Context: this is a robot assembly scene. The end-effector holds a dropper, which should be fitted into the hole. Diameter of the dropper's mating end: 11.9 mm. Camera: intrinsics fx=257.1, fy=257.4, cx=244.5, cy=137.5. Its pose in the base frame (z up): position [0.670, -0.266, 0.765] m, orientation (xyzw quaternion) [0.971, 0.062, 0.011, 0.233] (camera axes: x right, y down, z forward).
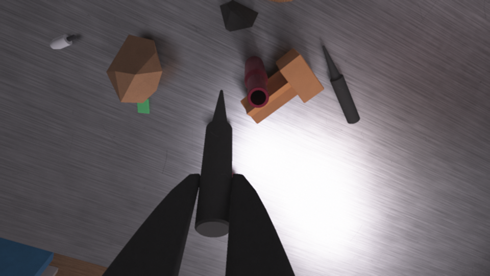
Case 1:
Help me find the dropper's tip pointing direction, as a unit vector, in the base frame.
[-0.07, 0.29, -0.96]
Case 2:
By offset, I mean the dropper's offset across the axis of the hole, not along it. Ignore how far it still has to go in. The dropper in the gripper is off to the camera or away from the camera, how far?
To the camera, 7 mm.
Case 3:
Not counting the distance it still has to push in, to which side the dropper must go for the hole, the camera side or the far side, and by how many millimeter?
To the far side, 7 mm.
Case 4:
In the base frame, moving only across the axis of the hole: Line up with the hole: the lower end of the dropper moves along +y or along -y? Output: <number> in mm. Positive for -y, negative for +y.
6
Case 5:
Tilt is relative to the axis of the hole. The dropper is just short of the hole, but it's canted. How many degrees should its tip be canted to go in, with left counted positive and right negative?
-4°
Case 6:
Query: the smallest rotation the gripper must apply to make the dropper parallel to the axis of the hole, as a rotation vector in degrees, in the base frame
[-17, -4, 0]
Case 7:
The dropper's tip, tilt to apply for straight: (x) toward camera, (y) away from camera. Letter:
y
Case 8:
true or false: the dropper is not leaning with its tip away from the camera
true
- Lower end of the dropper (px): (221, 91)
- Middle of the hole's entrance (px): (258, 97)
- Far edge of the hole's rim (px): (257, 105)
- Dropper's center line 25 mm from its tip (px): (220, 110)
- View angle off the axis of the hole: 18°
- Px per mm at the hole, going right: 1.2
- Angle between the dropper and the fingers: 16°
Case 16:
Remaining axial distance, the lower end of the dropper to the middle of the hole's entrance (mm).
Unclear at this size: about 8 to 31 mm. A closer look would settle it.
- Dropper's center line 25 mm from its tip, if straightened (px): (218, 101)
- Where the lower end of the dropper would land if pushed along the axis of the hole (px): (222, 86)
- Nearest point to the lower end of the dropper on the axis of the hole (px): (258, 102)
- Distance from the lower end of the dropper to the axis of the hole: 31 mm
